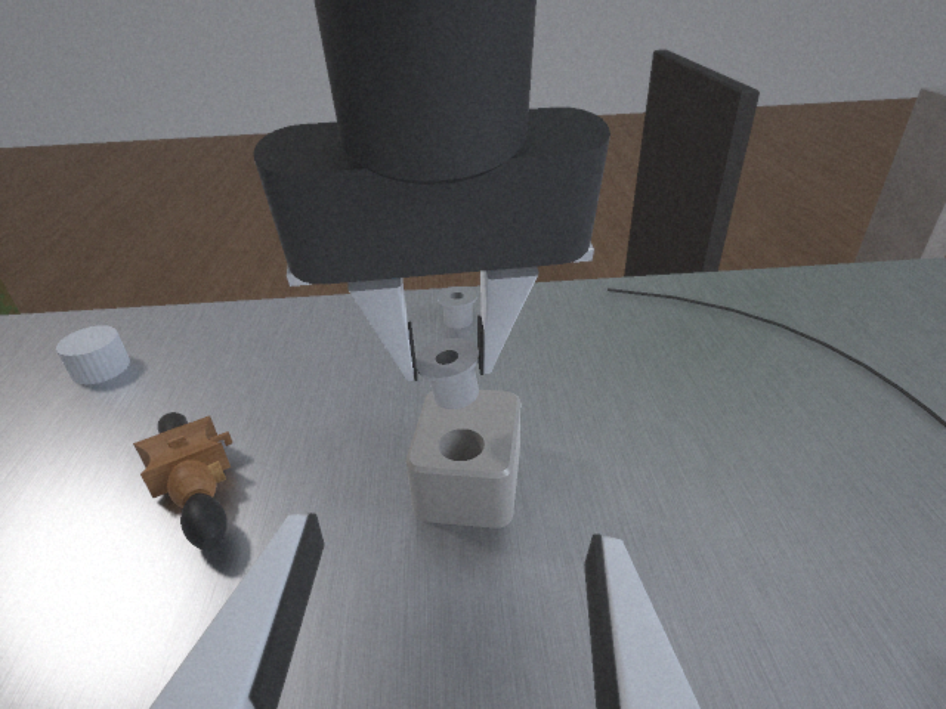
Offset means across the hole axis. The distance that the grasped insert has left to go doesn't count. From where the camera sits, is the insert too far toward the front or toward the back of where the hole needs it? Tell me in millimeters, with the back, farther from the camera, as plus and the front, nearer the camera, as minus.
+9.1 mm

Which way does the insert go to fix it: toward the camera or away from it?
Toward the camera, 9.1 mm.

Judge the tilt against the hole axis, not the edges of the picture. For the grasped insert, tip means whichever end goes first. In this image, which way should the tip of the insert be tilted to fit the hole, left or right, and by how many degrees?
Left, 8.5 degrees
